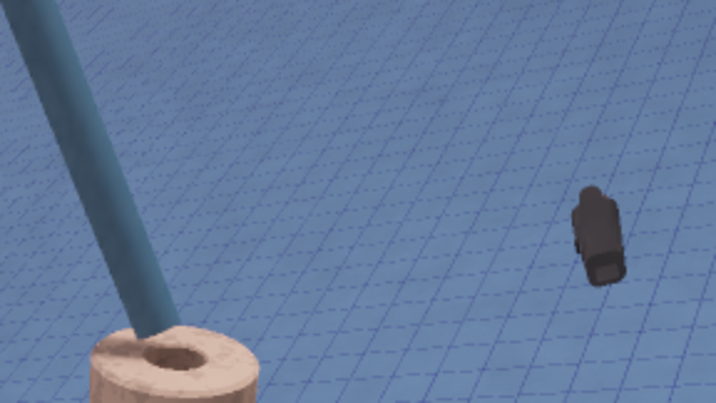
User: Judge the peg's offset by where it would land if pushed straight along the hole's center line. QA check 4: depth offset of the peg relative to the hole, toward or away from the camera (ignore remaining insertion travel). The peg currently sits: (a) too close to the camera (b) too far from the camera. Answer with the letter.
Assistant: b
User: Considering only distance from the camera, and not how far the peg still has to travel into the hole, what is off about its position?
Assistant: It is too far from the camera
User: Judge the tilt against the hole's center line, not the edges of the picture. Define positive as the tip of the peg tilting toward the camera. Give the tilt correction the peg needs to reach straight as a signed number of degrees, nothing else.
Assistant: -13
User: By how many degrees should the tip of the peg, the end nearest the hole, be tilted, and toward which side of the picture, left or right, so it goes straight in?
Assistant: 26° to the left
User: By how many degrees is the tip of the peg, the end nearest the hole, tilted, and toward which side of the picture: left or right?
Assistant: 26° to the right
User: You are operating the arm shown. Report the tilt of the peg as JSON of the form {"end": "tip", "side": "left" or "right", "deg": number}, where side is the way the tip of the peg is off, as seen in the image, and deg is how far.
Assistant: {"end": "tip", "side": "right", "deg": 26}
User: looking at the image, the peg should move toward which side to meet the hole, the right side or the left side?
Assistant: the right side
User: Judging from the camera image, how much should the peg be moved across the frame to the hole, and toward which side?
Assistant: 2 mm toward the right
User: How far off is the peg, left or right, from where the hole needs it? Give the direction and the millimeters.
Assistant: 2 mm left
